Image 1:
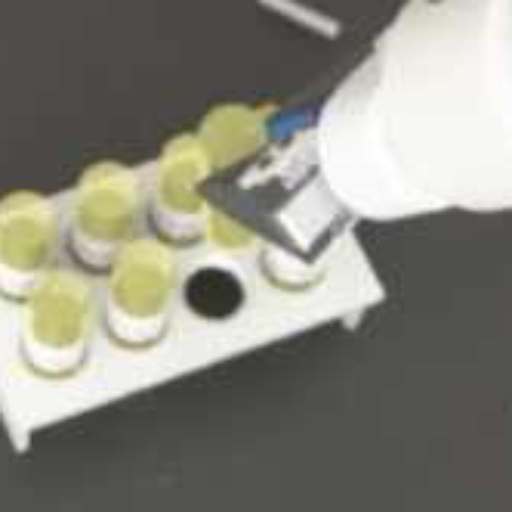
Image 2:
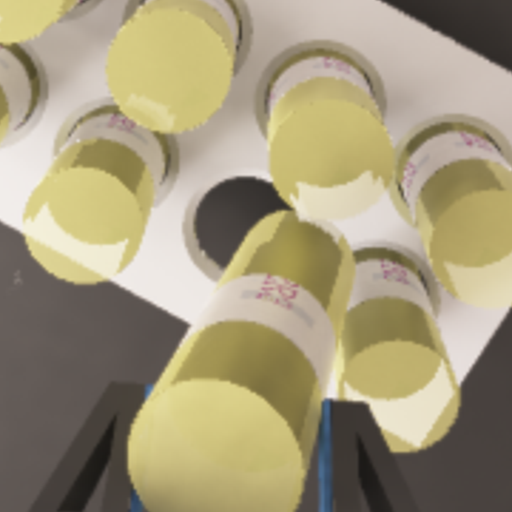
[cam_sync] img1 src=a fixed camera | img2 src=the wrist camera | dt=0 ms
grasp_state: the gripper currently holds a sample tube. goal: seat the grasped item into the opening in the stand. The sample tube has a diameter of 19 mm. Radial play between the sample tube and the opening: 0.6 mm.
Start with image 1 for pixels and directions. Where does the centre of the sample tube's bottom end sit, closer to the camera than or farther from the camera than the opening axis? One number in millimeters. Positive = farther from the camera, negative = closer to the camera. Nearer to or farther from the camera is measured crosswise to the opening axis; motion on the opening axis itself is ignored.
9.8
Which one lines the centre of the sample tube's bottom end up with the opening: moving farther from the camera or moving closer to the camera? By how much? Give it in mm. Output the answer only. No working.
9.8 mm closer
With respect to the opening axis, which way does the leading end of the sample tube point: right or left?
Right
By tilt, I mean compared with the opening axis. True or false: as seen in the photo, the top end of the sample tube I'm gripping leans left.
True
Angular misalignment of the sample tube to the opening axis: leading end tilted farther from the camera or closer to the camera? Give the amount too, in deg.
7° farther
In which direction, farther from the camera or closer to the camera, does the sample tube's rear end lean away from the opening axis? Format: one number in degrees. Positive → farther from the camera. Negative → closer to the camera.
-7
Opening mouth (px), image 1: (215, 289)
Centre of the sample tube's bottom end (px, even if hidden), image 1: (233, 226)
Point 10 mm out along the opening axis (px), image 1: (219, 275)
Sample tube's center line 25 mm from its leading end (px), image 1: (233, 194)
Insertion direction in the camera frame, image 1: [-0.04, 0.36, 0.93]
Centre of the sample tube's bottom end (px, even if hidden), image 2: (297, 264)
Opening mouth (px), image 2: (246, 230)
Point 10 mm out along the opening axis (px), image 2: (244, 249)
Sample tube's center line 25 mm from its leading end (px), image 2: (274, 321)
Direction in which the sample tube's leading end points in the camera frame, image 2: [0.23, -0.11, 0.97]
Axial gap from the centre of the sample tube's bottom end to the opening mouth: 25.5 mm
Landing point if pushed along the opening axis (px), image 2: (294, 212)
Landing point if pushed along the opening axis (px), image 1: (222, 263)
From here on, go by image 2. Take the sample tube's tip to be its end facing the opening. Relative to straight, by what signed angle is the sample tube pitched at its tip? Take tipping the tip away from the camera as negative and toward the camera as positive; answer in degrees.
-3°
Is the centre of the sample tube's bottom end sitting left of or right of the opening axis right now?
Right
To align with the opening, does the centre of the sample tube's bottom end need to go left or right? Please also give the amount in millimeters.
9.1 mm left
